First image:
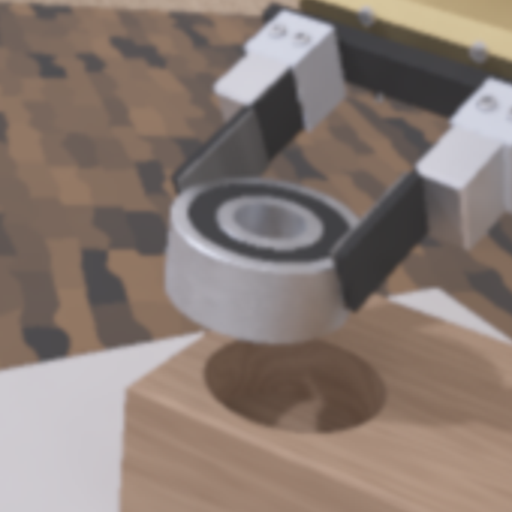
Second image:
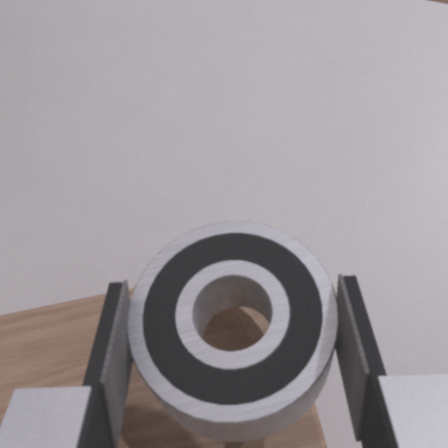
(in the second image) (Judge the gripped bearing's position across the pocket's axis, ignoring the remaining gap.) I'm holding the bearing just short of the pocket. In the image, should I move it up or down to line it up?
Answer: down

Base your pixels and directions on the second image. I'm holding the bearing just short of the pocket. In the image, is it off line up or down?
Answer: up

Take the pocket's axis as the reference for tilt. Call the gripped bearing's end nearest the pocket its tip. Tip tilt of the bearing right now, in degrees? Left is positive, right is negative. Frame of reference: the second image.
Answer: -4°

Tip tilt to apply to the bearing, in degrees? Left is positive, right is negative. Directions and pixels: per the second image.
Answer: +4°

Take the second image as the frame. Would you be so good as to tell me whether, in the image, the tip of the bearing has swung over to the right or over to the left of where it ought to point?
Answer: It has swung 4° over to the right.

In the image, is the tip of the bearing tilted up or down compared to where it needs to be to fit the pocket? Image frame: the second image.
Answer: down

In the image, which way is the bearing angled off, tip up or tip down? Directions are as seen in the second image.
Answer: Tip down

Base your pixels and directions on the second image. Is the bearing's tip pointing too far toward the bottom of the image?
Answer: Yes

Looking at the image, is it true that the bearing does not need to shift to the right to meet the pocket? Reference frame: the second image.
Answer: Yes

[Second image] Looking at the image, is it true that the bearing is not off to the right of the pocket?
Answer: No
